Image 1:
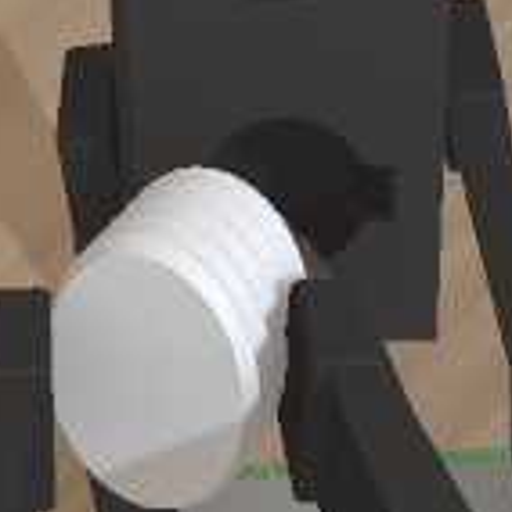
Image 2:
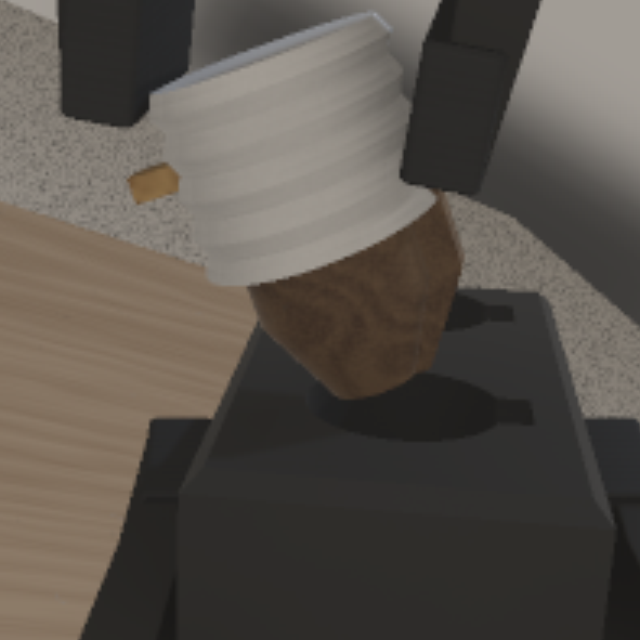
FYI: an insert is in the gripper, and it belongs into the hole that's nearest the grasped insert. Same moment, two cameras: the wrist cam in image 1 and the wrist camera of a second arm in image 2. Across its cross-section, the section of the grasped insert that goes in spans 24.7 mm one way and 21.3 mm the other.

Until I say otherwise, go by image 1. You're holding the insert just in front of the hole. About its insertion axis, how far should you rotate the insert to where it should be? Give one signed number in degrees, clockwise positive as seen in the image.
-4°
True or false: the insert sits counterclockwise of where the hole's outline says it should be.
False.
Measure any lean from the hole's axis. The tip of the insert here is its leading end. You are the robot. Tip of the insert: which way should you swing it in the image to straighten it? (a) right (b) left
b
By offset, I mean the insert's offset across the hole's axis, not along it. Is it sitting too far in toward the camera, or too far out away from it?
Too far out away from it
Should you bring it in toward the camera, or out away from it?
In toward the camera
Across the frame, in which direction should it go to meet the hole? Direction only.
right
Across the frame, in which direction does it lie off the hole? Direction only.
left
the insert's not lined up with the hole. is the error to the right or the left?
to the left
